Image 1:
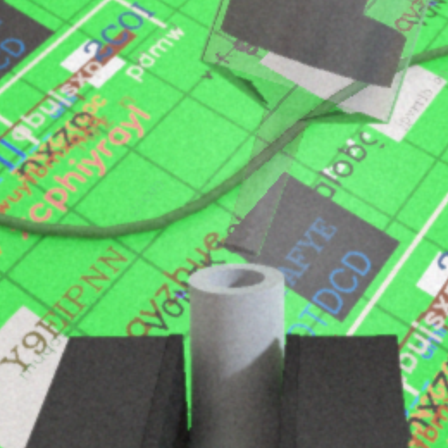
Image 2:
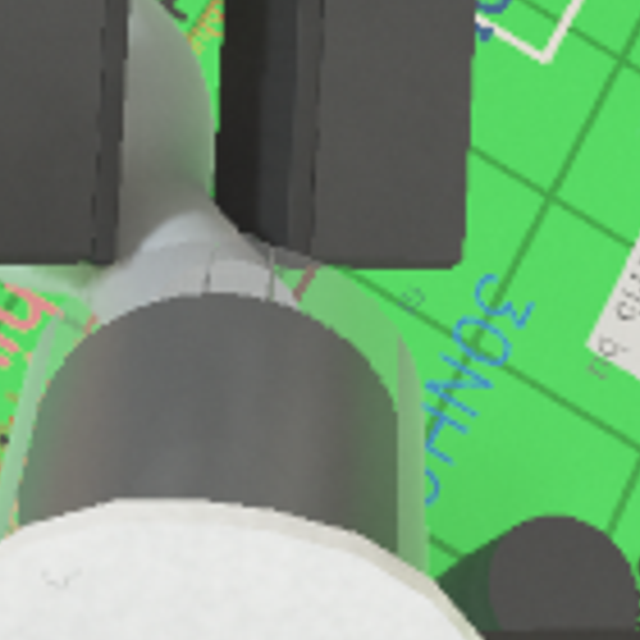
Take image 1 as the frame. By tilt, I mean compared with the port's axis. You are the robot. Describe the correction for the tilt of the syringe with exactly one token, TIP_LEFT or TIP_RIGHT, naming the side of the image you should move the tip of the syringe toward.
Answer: TIP_RIGHT

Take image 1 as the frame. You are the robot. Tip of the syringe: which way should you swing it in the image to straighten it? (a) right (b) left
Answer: a

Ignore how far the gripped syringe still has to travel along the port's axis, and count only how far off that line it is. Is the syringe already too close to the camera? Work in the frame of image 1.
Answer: Yes

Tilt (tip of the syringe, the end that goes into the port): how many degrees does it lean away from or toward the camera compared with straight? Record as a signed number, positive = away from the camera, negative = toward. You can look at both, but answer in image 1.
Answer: -9°
